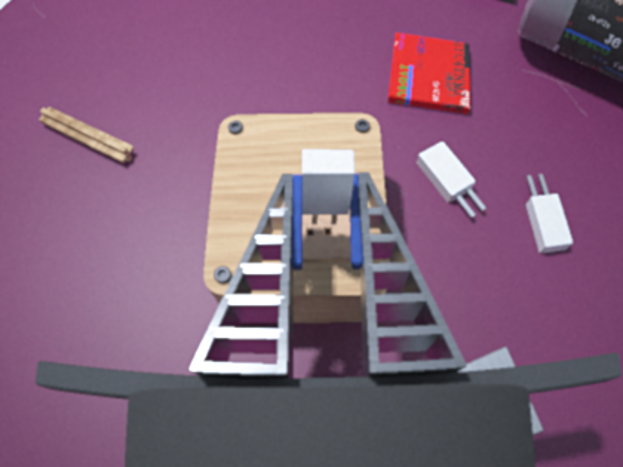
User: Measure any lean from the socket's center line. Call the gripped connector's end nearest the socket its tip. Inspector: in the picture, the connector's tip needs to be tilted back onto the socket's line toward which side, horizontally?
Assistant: Right
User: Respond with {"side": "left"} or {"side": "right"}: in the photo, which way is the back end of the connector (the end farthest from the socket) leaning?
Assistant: {"side": "right"}
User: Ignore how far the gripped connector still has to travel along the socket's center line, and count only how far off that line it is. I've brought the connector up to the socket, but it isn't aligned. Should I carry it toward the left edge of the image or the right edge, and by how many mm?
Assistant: The left edge, 1.4 mm
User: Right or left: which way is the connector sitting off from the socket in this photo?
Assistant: right
